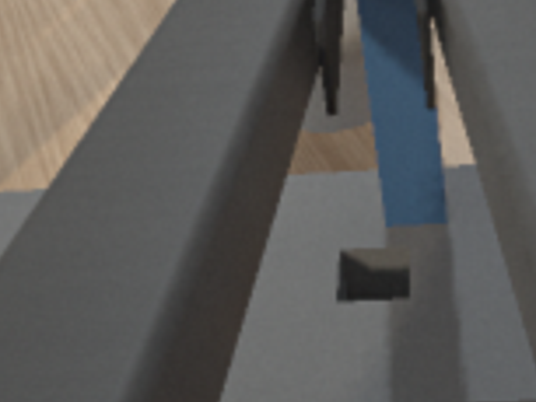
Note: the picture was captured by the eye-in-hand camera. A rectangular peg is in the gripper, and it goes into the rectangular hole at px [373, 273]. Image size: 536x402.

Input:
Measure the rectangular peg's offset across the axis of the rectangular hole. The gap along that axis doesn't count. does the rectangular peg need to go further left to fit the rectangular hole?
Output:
yes
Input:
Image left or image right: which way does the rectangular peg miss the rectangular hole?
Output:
Image right
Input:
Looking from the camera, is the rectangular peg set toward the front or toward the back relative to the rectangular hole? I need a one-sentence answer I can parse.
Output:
It is set toward the back.
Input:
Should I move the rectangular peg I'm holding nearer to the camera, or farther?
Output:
I should move it nearer.
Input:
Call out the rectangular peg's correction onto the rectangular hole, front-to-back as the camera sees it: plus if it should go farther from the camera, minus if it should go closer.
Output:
-7.8 mm
